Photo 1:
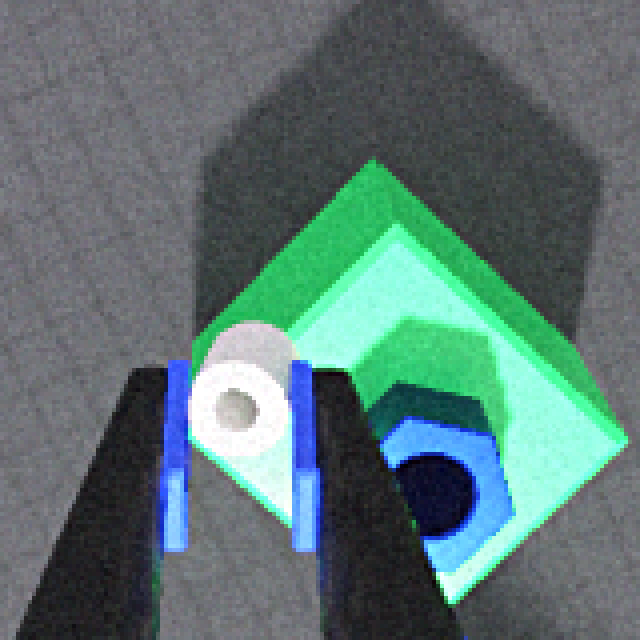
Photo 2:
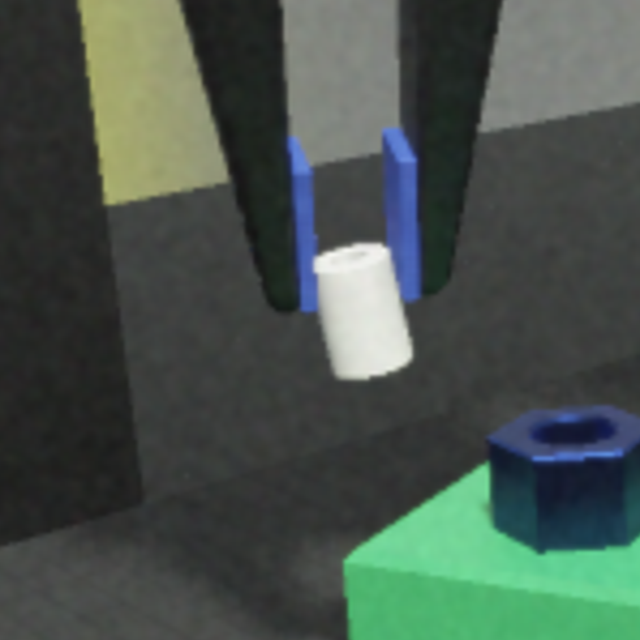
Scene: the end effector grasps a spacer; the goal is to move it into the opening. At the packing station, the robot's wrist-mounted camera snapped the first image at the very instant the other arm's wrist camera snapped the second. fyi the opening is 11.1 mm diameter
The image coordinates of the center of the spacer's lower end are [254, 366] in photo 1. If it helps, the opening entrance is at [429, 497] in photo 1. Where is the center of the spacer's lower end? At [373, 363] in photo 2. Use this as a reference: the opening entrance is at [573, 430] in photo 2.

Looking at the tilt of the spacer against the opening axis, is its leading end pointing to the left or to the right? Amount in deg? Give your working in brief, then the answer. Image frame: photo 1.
Leading end at [254, 366]
10 mm back along its center line: [242, 395]
If it were straight, that would be at [255, 396]
The difference has a component of 12.6 px to the left
At about 9.09 px/mm, that's 12.6 / 9.09 = 1.4 mm
Its tail end leans asin(1.4 / 10) = 8° that way, so its leading end points to the right
So: right, 8 degrees
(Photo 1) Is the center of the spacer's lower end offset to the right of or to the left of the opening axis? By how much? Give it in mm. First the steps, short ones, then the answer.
Leading end at [254, 366], opening at [429, 497]
Gap along the axis ≈ 6.6 mm
Pushed straight in, it lands at [254, 348]
Its miss has a component of 149.8 px to the left
Scale that way ≈ 8.28 px/mm
Offset = 149.8 / 8.28 = 18.1 mm
So: left, 18.1 mm
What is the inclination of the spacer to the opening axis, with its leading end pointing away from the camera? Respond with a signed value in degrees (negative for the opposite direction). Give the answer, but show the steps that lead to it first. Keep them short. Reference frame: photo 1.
Leading end at [254, 366]
10 mm back along its center line: [242, 395]
If it were straight, that would be at [255, 396]
The difference has a component of 2.3 px nearer to the camera
At about 8.57 px/mm, that's 2.3 / 8.57 = 0.3 mm
Its tail end leans asin(0.3 / 10) = 2° that way, so its leading end points further from the camera
So: 2
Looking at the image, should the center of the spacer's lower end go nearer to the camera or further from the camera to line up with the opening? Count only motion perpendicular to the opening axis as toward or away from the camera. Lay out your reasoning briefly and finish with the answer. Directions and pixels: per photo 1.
Photo 1: leading end at [254, 366], opening at [429, 497]
Photo 2: leading end at [373, 363], opening at [573, 430]
Let g be the gap along the axis, d the offset away from photo 1's camera, and s the offset to the right in photo 1
s ≈ -18.1 mm
In photo 1 it looks -19.5 mm out along the axis: 0.41 g + 0.91 d + 0.1 s = -19.5
In photo 2 it looks 10.4 mm out along the axis: 0.95 g - 0.29 d + 0.14 s = 10.4
Solving: g = 6.8 mm, d = -22.5 mm
So: further
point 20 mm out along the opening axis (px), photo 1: [448, 568]
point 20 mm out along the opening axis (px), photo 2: [564, 279]
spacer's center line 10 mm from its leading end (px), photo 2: [356, 292]
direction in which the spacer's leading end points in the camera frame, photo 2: [0.18, 0.92, 0.34]
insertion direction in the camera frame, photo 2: [0.05, 0.95, 0.31]
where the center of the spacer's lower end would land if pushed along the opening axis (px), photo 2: [377, 410]
